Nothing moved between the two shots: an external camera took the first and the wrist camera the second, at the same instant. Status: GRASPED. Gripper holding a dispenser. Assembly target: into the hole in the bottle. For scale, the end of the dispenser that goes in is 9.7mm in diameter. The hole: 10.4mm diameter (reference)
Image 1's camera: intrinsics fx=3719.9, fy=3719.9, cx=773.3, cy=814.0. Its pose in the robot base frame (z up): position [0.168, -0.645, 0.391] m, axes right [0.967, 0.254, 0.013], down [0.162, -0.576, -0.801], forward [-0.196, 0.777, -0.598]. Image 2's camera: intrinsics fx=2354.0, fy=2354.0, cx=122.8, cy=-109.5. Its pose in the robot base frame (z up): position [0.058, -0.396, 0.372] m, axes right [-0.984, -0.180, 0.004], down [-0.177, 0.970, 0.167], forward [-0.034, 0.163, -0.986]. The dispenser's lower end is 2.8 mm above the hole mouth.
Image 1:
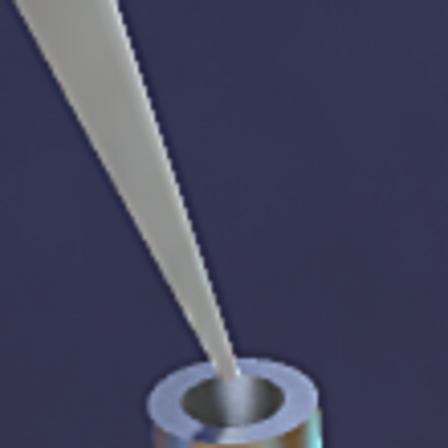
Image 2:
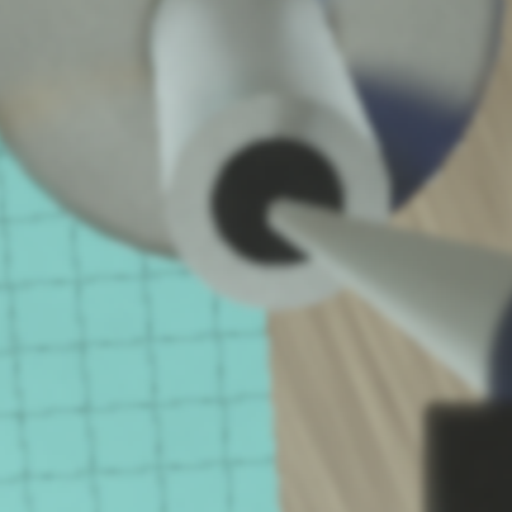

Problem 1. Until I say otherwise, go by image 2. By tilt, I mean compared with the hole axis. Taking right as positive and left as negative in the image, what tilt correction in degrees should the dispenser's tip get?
16°

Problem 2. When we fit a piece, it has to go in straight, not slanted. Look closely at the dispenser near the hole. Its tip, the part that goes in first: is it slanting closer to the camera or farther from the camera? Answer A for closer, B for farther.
B

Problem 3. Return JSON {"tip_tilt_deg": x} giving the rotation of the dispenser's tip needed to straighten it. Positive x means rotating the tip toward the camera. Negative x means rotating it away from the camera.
{"tip_tilt_deg": 5}
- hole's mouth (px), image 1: [233, 400]
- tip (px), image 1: [230, 375]
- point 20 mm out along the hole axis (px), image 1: [217, 220]
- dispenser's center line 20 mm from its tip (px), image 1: [159, 213]
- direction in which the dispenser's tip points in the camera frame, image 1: [0.24, 0.70, 0.68]
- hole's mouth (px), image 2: [277, 202]
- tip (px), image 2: [281, 214]
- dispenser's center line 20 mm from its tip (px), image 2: [376, 260]
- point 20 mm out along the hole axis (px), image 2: [298, 292]
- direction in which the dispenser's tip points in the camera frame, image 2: [-0.25, -0.02, 0.97]
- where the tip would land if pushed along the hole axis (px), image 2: [278, 203]
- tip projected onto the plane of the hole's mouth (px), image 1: [232, 400]
